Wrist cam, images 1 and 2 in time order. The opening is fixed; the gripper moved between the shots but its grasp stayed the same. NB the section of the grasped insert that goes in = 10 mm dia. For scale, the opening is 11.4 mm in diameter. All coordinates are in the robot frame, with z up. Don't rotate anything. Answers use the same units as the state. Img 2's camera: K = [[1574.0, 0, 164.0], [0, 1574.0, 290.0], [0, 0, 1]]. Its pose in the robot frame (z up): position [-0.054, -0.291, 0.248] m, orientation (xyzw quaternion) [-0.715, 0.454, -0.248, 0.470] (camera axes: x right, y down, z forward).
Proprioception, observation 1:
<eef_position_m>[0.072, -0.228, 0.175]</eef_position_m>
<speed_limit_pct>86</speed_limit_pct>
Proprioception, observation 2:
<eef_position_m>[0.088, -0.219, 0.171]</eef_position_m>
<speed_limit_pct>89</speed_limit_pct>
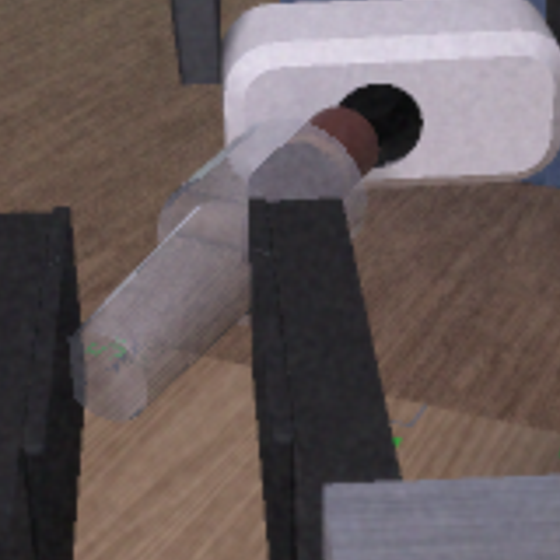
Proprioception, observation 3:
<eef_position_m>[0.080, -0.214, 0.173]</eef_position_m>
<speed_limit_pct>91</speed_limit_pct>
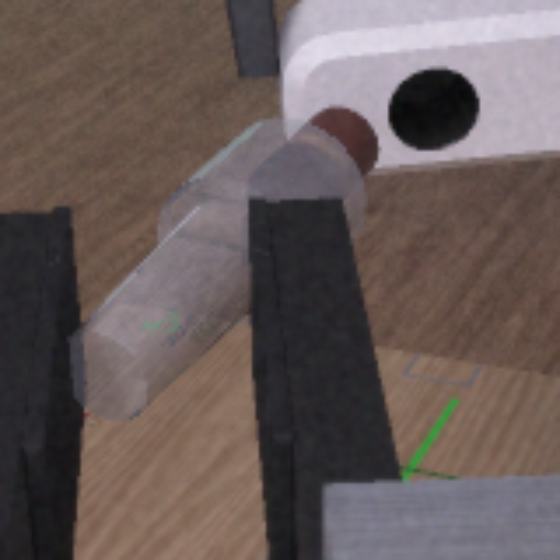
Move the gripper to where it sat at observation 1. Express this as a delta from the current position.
[-0.008, -0.014, 0.002]

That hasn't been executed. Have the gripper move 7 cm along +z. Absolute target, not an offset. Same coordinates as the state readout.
[0.080, -0.214, 0.243]
